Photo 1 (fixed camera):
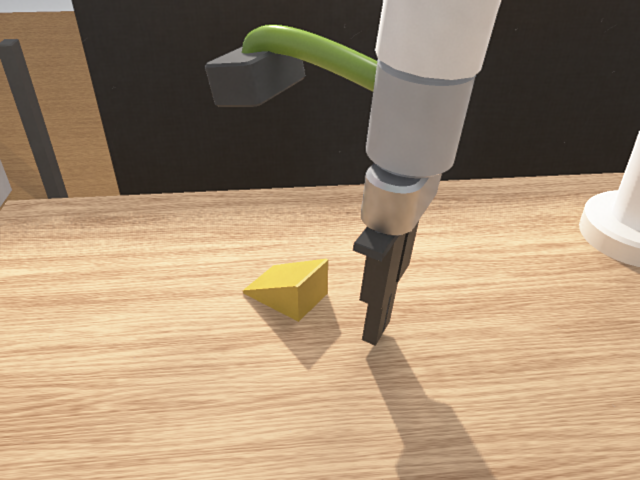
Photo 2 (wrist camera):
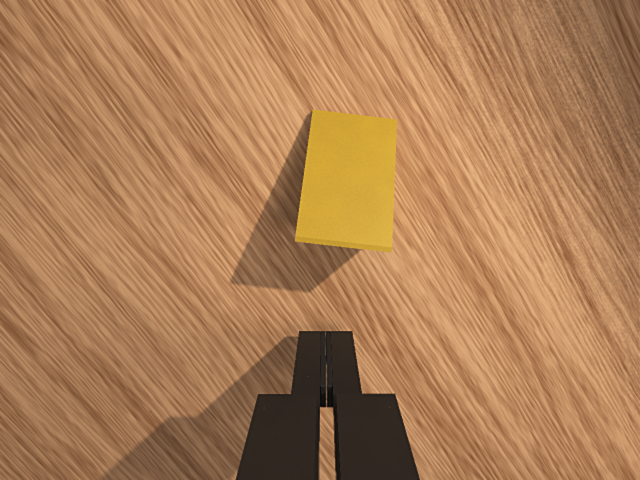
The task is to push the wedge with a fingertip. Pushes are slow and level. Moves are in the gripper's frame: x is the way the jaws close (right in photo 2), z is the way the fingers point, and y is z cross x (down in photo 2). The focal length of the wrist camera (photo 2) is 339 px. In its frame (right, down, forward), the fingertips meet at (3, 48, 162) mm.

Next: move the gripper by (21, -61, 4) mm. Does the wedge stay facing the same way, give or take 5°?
No
